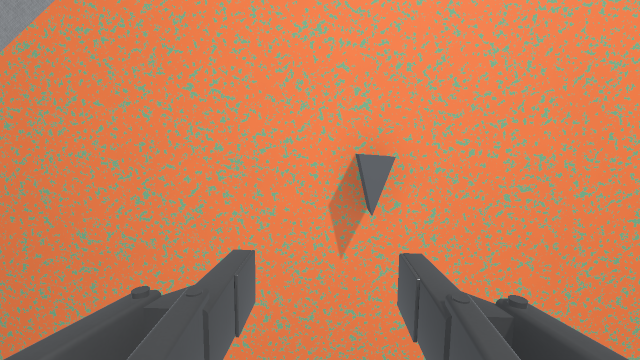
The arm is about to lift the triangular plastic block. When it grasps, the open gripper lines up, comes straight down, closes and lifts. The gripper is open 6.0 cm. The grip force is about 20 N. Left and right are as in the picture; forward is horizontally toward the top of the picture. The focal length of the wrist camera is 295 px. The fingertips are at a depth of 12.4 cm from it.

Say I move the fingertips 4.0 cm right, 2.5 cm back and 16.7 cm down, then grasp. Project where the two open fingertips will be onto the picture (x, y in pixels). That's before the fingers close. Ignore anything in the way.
[337, 227] and [398, 228]

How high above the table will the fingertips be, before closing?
2.2 cm

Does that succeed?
No.

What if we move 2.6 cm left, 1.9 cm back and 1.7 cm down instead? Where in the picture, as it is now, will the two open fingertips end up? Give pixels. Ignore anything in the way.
[213, 297] and [335, 300]

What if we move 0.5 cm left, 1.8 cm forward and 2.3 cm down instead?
[255, 221] and [376, 223]
